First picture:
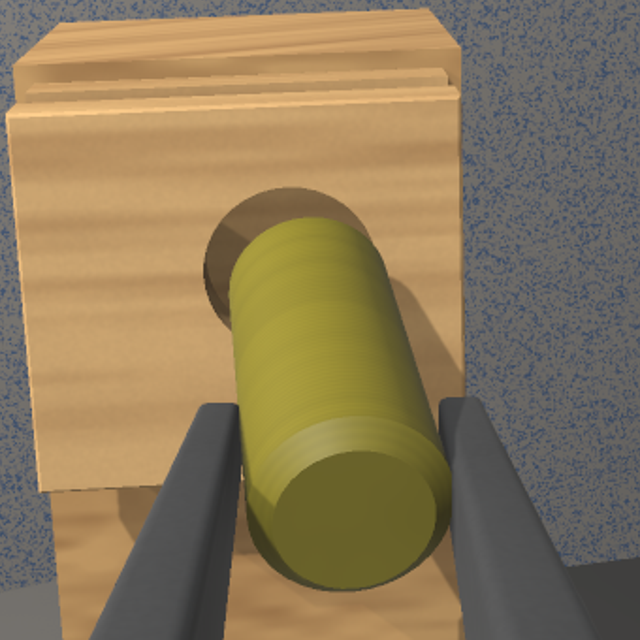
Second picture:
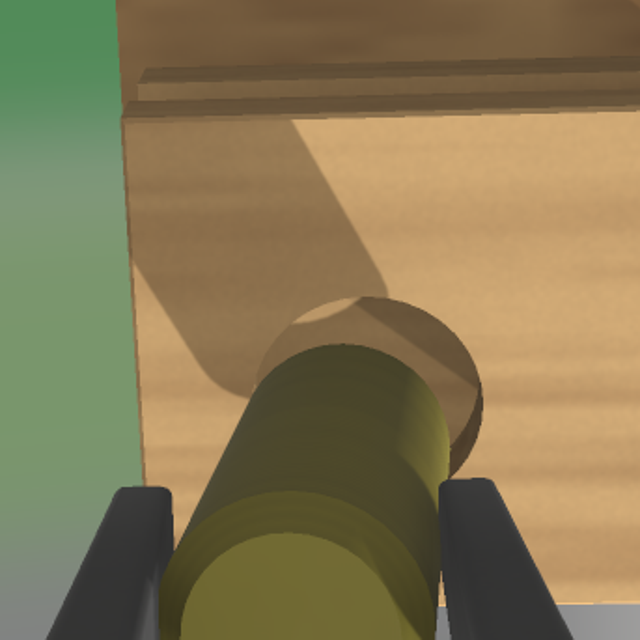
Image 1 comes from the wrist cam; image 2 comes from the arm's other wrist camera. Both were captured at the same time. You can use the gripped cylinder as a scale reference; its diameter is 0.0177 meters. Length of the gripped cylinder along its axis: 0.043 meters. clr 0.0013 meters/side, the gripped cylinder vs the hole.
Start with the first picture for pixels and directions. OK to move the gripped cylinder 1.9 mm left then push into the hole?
No. Swing the gripped cylinder's back end 4° left and 9° closer to the camera, pivoting on its tip. Then make that move, and guide it straight in.
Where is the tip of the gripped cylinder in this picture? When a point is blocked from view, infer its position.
(307,281)
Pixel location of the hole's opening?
(290,271)
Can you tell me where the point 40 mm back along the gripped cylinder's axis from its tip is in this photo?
(349,496)
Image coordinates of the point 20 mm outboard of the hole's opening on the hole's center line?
(292,333)
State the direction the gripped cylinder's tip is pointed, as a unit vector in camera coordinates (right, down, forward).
[-0.12, -0.36, 0.93]
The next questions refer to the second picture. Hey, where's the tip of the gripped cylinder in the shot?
(345,440)
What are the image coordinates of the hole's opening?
(367,405)
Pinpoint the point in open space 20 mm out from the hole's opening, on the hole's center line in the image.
(367,510)
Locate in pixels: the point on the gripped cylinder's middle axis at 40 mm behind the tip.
(296,620)
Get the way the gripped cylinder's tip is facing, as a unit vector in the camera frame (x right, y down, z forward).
[0.09, -0.11, 0.99]
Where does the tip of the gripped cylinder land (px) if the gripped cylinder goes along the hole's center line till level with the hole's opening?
(346,412)
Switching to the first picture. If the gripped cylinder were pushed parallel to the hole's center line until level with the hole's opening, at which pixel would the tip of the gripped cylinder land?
(306,265)
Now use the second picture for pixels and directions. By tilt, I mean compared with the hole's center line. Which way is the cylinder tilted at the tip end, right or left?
Right
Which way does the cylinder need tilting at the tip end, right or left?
Left
